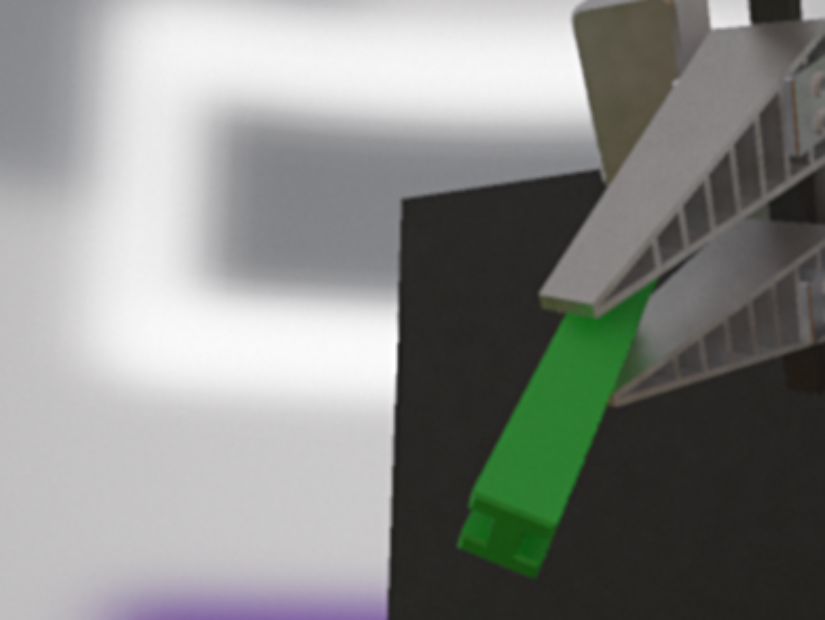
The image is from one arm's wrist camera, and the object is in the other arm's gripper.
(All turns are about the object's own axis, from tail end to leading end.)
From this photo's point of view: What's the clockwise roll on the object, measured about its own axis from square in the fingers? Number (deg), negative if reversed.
28.0
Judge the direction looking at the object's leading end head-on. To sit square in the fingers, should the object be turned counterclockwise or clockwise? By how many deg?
28.0 deg counterclockwise
